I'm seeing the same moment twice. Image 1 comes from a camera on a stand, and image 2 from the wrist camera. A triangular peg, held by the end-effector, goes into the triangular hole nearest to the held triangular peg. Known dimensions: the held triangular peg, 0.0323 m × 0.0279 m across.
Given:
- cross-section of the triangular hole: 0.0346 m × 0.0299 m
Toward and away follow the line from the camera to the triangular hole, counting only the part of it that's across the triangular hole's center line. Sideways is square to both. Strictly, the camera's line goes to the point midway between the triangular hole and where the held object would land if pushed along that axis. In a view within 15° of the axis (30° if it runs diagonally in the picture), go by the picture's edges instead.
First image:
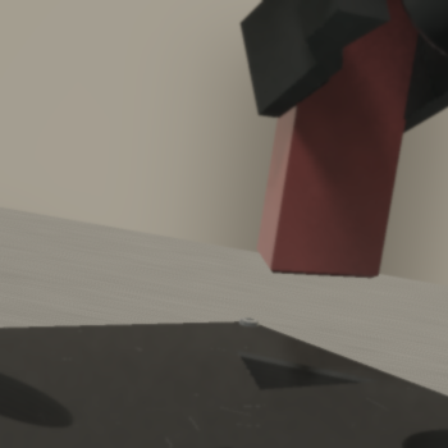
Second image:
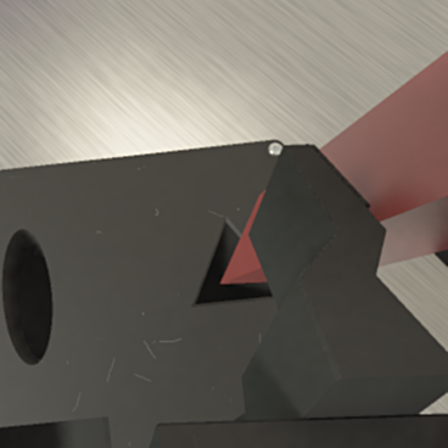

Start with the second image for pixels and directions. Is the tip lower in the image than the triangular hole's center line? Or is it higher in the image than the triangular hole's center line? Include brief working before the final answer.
Tip at (267, 252), triangular hole at (237, 272)
Gap along the axis ≈ 25.0 mm
Pushed straight in, it lands at (236, 266)
Its miss has a component of 5.6 px up in the image
Scale that way ≈ 2.78 px/mm
Offset = 5.6 / 2.78 = 2.0 mm
Final answer: Higher
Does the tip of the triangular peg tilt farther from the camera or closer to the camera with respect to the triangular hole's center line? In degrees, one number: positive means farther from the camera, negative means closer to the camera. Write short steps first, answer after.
If it were straight, the triangular peg would be seen about 27° from end-on
It's seen about 29° from end-on
Its back end leans 29 - 27 = 2° farther from the camera, so its tip points closer to the camera
Final answer: -2
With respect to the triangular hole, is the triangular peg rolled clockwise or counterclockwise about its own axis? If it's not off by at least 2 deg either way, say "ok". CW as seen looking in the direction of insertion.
Clockwise
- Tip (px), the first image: (301, 268)
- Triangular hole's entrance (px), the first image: (292, 373)
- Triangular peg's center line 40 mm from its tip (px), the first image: (329, 99)
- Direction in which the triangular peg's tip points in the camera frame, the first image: [-0.17, 0.97, 0.15]
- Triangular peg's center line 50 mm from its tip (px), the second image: (393, 195)
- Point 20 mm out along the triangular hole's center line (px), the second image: (261, 262)
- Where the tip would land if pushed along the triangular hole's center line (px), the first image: (286, 370)
